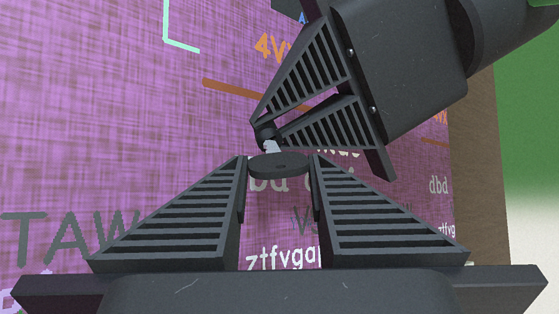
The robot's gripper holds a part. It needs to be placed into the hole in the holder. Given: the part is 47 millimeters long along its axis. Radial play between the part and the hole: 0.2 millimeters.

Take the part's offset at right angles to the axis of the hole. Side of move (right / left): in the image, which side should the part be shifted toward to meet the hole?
Right
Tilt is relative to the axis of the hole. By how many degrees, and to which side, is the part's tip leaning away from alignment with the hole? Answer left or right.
2 degrees, left
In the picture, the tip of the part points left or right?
left
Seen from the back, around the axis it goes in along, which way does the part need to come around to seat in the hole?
Counterclockwise
